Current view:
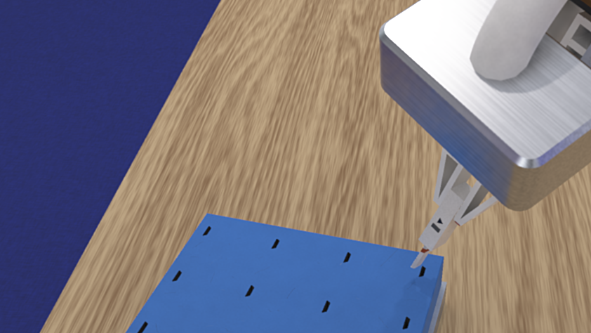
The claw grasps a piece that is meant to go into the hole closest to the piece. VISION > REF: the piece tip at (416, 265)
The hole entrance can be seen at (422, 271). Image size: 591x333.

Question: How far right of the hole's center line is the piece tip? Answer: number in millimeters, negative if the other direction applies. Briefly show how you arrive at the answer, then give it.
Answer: Tip at (416, 265), hole at (422, 271)
Gap along the axis ≈ 6.4 mm
Pushed straight in, it lands at (415, 276)
Its miss has a component of 6.6 px left
Scale that way ≈ 2.29 px/mm
Offset = 6.6 / 2.29 = 2.9 mm
Answer: -2.9
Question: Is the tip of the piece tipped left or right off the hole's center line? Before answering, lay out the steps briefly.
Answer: Tip at (416, 265)
30 mm back along its center line: (446, 218)
If it were straight, that would be at (420, 210)
The difference has a component of 27.2 px right
At about 2.45 px/mm, that's 27.2 / 2.45 = 11.1 mm
Its back end leans asin(11.1 / 30) = 22° that way, so its tip points left
Answer: Left
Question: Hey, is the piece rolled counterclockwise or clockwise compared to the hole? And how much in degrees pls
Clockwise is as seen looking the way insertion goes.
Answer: 27° clockwise
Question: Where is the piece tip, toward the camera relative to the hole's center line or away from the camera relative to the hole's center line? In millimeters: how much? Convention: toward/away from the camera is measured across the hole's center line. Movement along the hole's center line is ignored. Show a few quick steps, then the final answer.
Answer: Tip at (416, 265), hole at (422, 271)
Gap along the axis ≈ 6.4 mm
Pushed straight in, it lands at (415, 276)
Its miss has a component of 5.6 px toward the camera
Scale that way ≈ 1.51 px/mm
Offset = 5.6 / 1.51 = 3.7 mm
Answer: 3.7 mm toward
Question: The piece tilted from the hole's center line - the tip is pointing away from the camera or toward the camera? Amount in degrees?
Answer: 2° away
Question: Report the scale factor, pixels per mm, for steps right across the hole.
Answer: 2.3
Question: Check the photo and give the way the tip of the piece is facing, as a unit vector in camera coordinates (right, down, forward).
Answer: [-0.34, 0.71, 0.62]
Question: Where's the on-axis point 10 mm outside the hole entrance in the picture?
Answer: (423, 254)
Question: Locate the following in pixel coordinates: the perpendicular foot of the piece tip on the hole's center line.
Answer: (423, 260)
